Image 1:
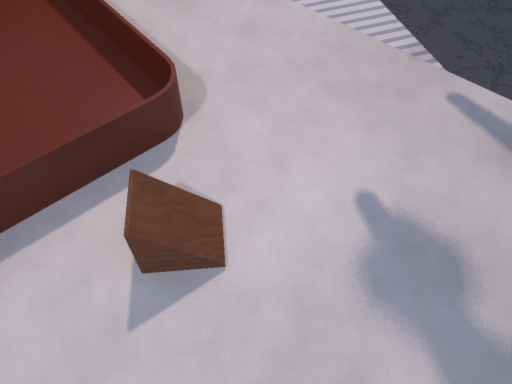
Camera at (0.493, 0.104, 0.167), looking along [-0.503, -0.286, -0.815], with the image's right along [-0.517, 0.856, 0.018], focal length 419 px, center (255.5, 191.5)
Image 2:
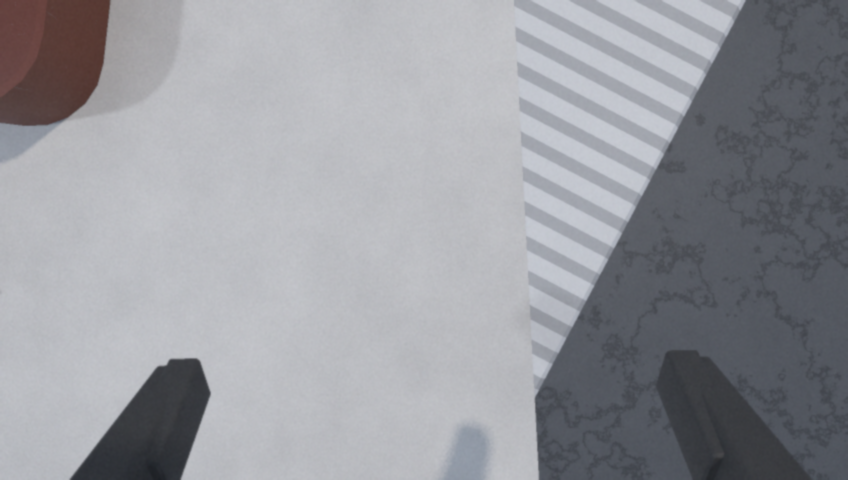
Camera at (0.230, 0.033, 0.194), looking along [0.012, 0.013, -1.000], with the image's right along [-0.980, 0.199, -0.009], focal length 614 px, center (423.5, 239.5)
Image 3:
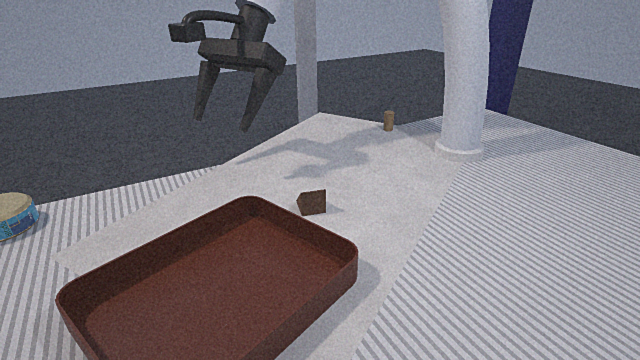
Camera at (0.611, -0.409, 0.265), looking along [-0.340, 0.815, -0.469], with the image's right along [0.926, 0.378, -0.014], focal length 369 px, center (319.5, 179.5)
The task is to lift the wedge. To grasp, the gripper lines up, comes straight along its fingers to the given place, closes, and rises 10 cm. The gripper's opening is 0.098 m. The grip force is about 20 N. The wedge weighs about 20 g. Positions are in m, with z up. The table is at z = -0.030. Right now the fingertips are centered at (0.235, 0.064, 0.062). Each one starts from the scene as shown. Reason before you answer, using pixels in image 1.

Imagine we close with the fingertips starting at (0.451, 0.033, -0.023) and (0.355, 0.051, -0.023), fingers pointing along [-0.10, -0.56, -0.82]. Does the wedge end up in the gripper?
Open fingertips: (163, 300) and (294, 176)
Their height above the table: 0.007 m
Way in: clear.
The fingers overlap it by 0.004 m from their tips.
They only catch its edge, so the first finger pushes it aside.
Answer: No

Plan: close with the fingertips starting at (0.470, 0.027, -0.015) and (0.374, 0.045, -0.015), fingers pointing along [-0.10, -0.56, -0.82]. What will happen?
Open fingertips: (122, 321) and (268, 187)
Their height above the table: 0.015 m
Way in: clear.
The fingers overlap it by 0.002 m from their tips.
They meet a corner or a slope.
That's too steep for friction to hold.
Answer: It slips out as the fingers close.
